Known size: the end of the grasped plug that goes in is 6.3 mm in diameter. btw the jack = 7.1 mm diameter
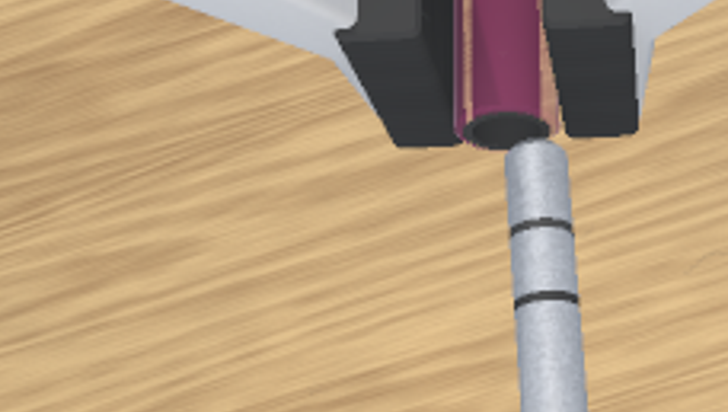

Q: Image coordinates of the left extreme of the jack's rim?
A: (472, 132)
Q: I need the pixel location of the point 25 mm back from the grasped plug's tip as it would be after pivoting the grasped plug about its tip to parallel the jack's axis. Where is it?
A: (540, 388)
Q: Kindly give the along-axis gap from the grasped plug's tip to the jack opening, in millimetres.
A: 2.0 mm
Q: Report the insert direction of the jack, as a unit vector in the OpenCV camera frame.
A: [-0.03, -0.95, 0.30]
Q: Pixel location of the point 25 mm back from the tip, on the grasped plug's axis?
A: (552, 385)
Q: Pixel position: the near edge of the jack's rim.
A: (506, 116)
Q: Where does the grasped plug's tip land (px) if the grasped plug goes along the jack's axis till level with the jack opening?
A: (534, 130)
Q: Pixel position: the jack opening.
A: (507, 131)
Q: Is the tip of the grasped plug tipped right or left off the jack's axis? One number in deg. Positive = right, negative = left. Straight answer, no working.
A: -3
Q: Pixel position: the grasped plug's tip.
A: (535, 148)
